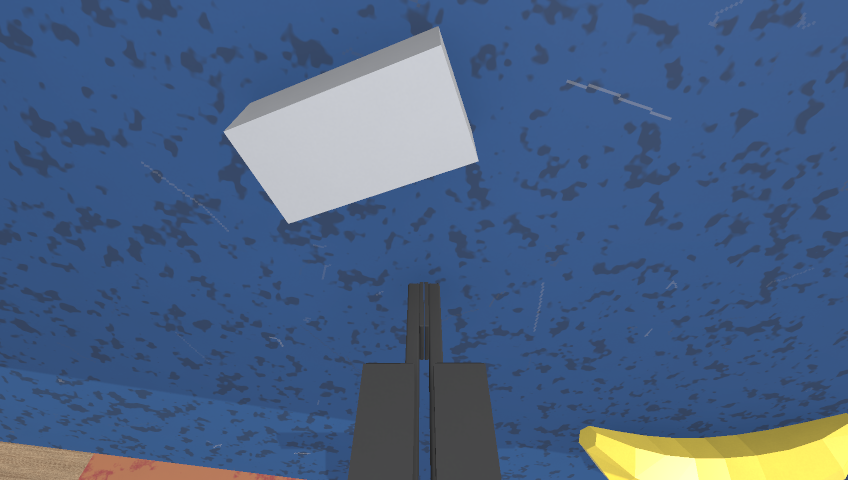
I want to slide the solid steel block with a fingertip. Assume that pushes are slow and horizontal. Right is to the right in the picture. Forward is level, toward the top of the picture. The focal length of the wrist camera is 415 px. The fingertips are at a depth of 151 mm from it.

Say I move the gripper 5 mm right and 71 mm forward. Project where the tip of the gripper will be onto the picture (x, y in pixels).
(443, 106)

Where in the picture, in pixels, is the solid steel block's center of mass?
(358, 130)

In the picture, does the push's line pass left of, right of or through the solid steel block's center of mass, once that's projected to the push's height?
Right of it

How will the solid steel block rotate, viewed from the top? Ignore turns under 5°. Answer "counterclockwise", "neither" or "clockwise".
counterclockwise

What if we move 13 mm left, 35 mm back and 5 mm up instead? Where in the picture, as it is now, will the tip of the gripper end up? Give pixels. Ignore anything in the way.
(392, 369)
